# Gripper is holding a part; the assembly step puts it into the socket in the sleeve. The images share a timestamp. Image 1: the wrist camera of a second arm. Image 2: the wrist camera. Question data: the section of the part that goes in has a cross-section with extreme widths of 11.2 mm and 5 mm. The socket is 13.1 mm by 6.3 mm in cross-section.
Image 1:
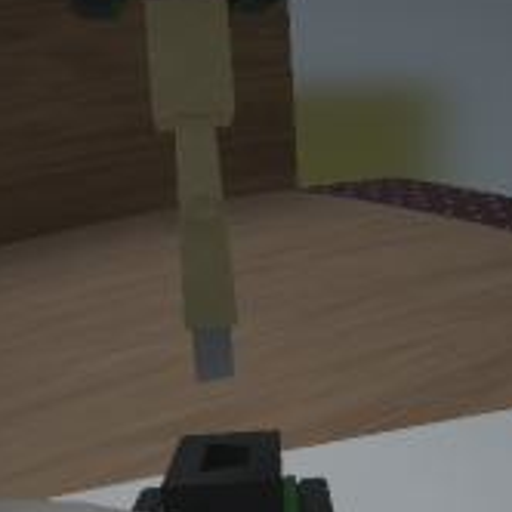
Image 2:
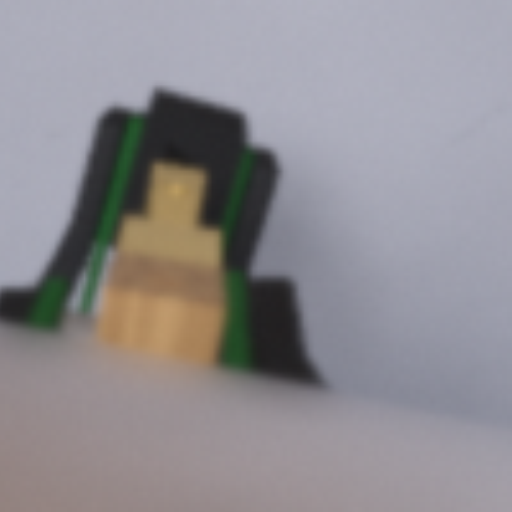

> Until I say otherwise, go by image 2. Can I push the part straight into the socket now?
Not yet. Twist the part 6.4° clockwise, as seen from its rear end. Then guide it straight in.
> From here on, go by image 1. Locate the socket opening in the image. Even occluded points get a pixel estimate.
(225, 455)
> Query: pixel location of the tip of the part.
(214, 373)
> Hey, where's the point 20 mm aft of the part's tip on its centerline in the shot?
(202, 227)
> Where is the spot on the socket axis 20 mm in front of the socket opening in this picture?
(212, 313)
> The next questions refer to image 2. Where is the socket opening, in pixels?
(177, 192)
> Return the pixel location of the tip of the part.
(172, 206)
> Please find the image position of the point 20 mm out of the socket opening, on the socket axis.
(173, 224)
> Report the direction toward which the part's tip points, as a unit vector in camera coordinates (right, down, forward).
[0.00, -0.31, 0.95]
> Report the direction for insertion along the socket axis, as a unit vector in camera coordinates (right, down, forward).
[0.00, -0.30, 0.95]
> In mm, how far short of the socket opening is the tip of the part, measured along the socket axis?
11.7 mm
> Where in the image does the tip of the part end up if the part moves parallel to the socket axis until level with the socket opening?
(175, 189)
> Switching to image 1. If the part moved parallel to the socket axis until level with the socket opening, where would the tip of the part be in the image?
(222, 454)
